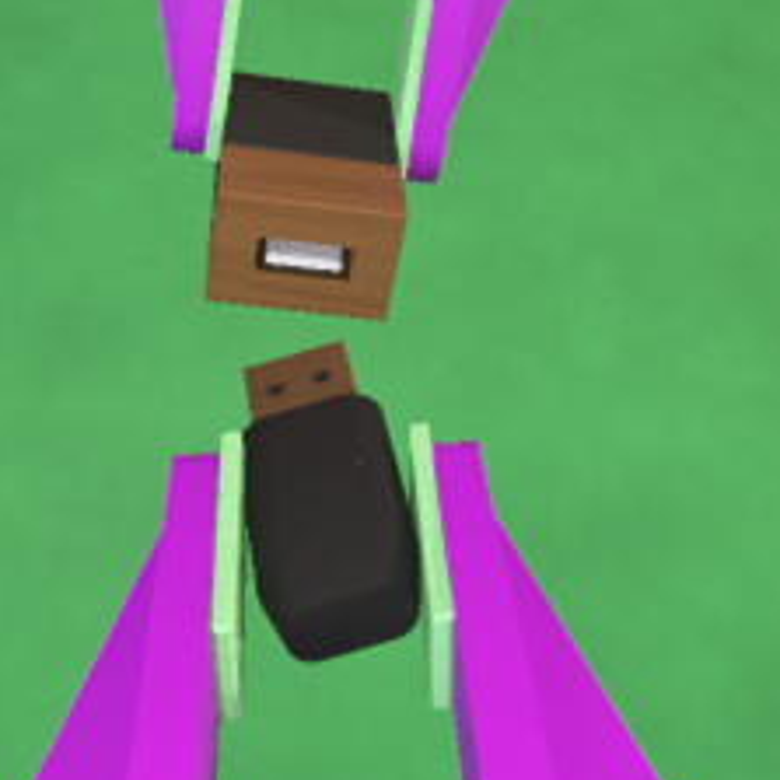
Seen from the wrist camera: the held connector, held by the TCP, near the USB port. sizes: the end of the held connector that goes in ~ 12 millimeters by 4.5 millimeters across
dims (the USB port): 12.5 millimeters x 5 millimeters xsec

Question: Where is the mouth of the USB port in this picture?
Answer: x=304, y=259
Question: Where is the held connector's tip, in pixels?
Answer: x=297, y=367
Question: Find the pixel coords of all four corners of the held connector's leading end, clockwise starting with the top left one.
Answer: x=242, y=367, x=343, y=338, x=351, y=368, x=252, y=396
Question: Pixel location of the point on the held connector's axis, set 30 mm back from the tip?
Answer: x=336, y=555
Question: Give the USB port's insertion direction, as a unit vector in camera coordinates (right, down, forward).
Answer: [-0.04, -0.47, 0.88]
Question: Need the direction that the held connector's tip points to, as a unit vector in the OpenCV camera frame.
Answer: [-0.16, -0.48, 0.86]
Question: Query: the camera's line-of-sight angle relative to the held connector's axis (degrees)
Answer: 38°
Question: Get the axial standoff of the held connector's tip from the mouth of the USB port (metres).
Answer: 0.0201 m
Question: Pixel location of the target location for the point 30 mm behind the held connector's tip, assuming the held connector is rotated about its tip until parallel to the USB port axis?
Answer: x=300, y=551
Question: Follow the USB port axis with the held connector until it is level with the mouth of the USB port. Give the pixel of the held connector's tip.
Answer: x=296, y=273
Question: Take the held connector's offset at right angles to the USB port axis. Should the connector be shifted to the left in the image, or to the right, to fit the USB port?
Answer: It should be shifted to the right.
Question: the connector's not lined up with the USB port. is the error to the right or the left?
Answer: to the left
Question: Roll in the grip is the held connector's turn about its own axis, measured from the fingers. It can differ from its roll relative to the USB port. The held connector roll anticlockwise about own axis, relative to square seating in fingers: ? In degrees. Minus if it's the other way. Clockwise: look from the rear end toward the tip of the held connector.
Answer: +12
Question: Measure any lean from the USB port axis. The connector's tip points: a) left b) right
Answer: a
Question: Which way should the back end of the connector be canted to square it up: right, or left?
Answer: It should be canted left.
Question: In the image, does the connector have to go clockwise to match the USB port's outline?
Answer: Yes.
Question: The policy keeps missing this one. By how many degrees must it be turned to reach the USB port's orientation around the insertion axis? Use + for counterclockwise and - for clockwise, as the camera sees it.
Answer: -23°
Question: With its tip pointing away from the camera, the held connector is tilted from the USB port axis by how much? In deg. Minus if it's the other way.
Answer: -1
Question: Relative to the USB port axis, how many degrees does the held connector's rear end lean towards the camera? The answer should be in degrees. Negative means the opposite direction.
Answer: -1
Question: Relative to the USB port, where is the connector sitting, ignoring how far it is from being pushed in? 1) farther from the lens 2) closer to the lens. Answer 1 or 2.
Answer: 1
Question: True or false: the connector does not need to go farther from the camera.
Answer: True
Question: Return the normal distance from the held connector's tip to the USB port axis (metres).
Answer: 0.0024 m
